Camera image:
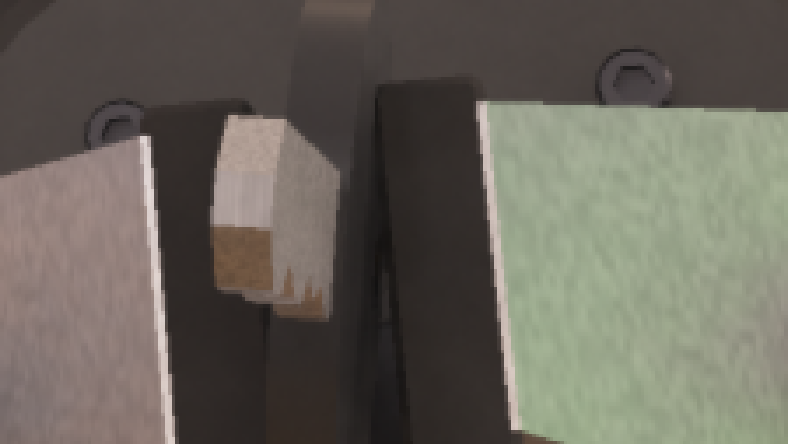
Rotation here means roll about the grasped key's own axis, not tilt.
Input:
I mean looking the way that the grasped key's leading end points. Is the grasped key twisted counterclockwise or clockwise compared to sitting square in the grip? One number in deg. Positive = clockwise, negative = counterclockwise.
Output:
-10
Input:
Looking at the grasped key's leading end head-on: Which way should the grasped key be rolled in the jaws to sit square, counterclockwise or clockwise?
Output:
Counterclockwise
